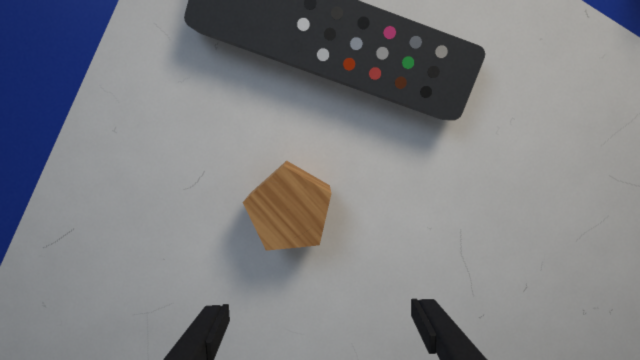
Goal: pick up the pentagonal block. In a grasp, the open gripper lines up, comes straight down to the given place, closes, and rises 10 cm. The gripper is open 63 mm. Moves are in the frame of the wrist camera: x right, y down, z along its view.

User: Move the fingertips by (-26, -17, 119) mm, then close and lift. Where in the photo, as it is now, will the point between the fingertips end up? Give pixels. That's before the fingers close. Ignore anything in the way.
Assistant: (280, 222)

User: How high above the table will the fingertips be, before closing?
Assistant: 7 mm

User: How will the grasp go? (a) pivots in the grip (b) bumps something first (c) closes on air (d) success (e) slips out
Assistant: d
